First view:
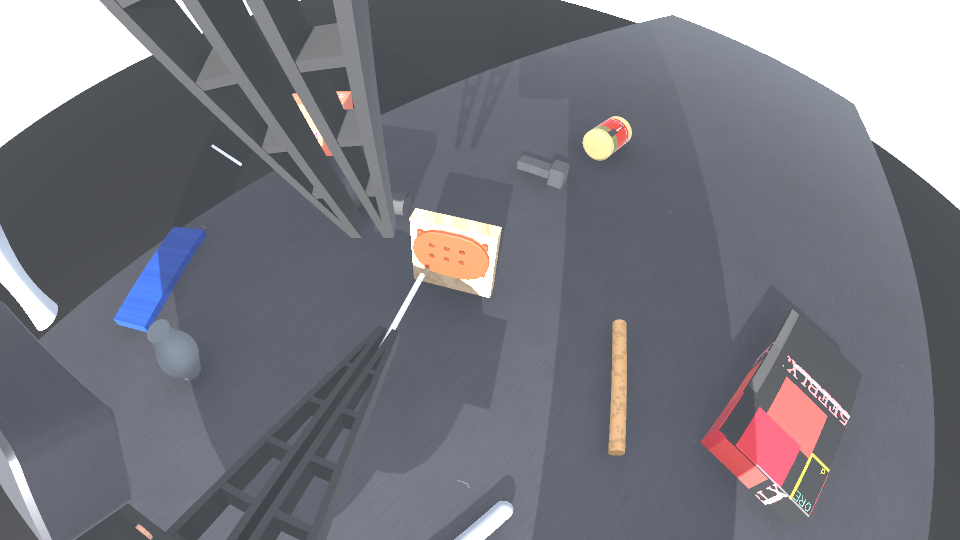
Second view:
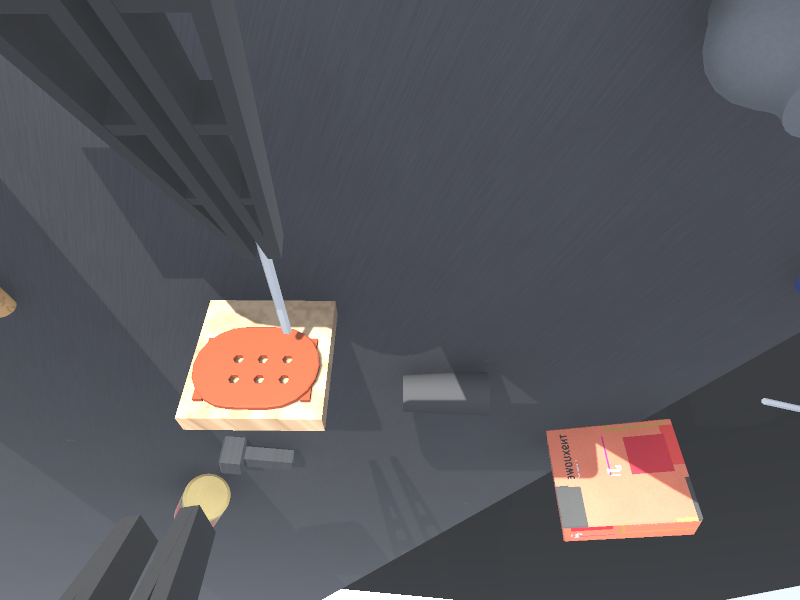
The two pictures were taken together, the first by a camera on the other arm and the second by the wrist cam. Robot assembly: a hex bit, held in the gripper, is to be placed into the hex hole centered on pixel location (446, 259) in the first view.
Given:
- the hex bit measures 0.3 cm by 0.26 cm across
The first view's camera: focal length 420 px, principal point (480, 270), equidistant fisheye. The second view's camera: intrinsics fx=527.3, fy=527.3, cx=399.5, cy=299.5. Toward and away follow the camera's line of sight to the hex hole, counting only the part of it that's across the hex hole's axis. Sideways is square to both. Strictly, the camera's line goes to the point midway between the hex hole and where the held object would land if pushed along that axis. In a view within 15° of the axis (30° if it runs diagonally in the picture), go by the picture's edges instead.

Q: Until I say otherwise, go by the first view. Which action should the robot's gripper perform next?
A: Swing the hex bit's tail end 3 deg right and 3 deg away from the camera, pivoting on its tip. Shift the hex bit 7.9 mm right and 6.0 mm toward the camera. Then push it straight in.
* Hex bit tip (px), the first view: (422, 274)
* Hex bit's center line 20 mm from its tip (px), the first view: (407, 302)
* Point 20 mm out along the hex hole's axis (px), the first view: (433, 287)
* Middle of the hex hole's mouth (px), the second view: (262, 358)
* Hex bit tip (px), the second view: (287, 330)
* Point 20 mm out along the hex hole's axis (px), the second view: (248, 322)
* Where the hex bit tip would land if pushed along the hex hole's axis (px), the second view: (292, 350)
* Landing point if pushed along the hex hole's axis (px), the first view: (429, 259)
